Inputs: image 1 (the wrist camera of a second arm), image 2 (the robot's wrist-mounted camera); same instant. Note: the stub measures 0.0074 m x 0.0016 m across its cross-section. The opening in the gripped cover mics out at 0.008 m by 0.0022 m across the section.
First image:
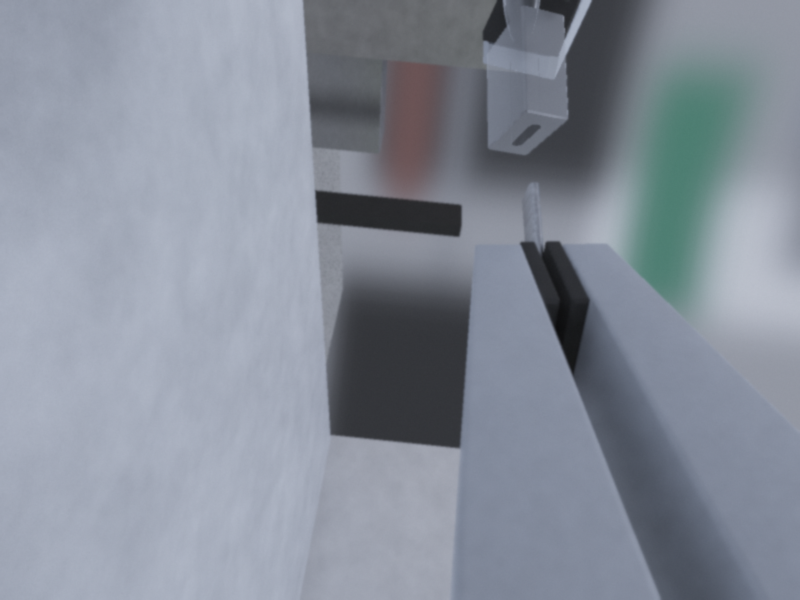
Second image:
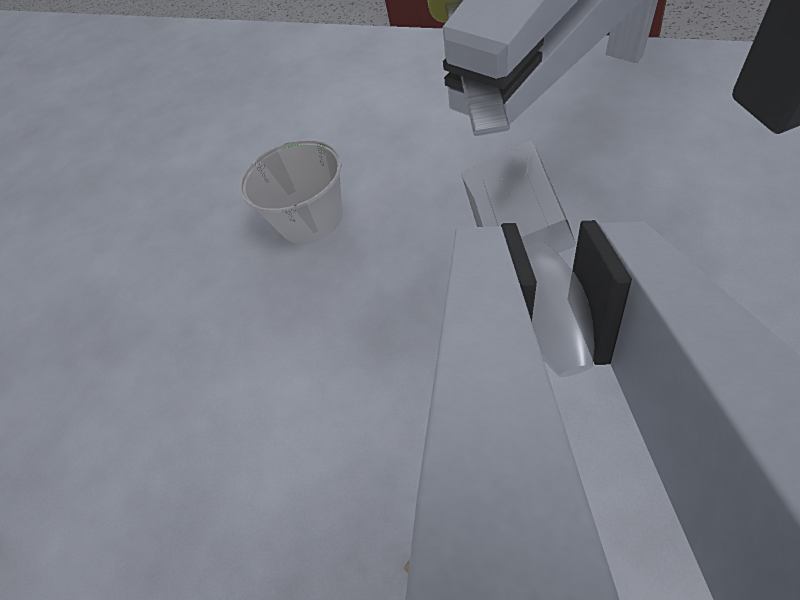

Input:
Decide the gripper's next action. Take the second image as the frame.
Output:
Swing the gripped cover's back end 4 deg to the left, pivoting on its leading end. Roll it 18 deg clockwise, as seen from its back end. Then slide it straight on.

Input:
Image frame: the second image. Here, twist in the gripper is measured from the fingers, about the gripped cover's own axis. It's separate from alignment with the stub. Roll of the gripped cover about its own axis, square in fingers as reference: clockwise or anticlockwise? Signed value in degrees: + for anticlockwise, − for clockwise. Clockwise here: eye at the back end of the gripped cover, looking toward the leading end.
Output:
24

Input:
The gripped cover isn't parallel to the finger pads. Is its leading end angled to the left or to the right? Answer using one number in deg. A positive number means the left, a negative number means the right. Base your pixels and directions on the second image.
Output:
8
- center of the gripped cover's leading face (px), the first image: (525, 135)
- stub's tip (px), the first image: (530, 192)
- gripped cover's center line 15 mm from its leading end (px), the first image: (523, 60)
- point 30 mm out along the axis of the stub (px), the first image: (519, 46)
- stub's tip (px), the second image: (491, 130)
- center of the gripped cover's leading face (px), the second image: (501, 169)
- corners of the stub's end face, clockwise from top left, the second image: (473, 130), (509, 124), (509, 130), (473, 136)
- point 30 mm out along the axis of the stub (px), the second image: (521, 248)
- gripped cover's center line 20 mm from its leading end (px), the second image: (531, 250)
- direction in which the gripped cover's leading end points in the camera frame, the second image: [-0.14, -0.82, 0.56]
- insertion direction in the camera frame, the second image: [-0.08, -0.84, 0.53]
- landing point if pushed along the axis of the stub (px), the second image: (491, 130)
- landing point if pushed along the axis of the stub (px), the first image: (529, 192)

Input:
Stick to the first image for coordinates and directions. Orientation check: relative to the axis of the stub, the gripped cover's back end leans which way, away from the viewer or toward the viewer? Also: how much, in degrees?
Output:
4 deg toward
